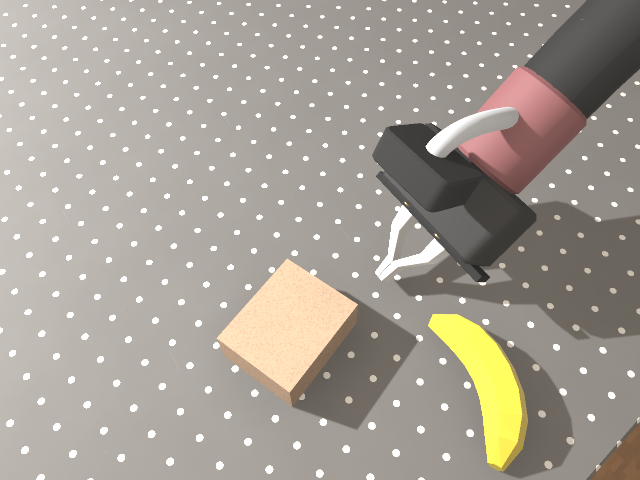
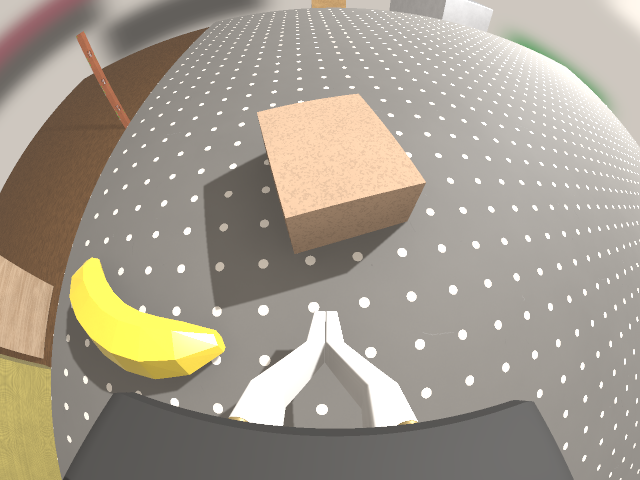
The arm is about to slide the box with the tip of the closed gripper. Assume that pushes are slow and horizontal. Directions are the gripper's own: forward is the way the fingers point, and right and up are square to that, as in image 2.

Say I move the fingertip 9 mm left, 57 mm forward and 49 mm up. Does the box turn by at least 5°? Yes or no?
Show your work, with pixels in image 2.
The push goes from [325, 322] to [310, 180].
In image 2, it goes mostly up.
The center of mass is at [330, 161]. Projected to the push's height, it's at [330, 168].
The push's line passes left of the center of mass.
Pushing up, left of the center of mass, turns it clockwise.
Answer: Yes

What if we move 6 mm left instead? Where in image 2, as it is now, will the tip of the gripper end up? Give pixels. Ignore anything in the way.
[311, 322]

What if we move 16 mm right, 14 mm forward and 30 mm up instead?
[366, 243]
